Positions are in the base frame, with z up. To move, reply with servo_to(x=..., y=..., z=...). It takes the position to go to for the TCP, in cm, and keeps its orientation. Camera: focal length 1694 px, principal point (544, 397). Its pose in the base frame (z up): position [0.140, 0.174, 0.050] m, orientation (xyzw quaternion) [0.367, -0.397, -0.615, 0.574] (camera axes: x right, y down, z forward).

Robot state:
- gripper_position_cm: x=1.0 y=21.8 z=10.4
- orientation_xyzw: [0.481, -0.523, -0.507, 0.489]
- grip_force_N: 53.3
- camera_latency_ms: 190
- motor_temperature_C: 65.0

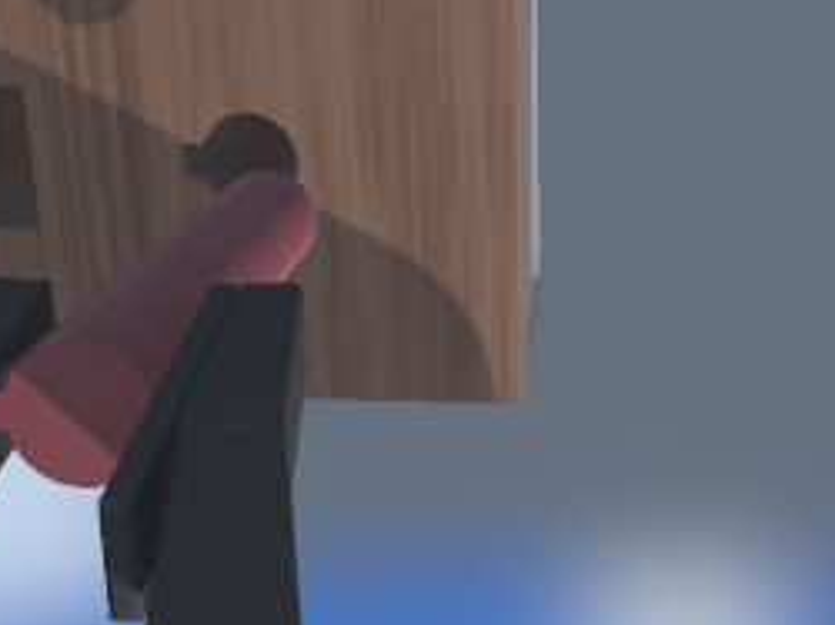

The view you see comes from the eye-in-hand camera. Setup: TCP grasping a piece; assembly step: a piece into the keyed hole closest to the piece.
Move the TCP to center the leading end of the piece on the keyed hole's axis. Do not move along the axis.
servo_to(x=1.0, y=22.5, z=10.4)
